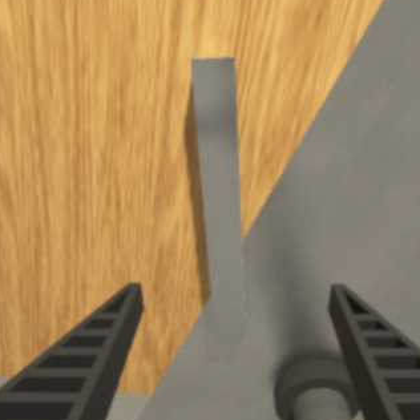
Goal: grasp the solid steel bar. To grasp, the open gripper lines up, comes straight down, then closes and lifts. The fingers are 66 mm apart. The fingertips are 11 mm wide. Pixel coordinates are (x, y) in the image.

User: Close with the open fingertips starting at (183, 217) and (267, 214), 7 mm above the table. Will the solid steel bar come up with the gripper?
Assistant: Yes
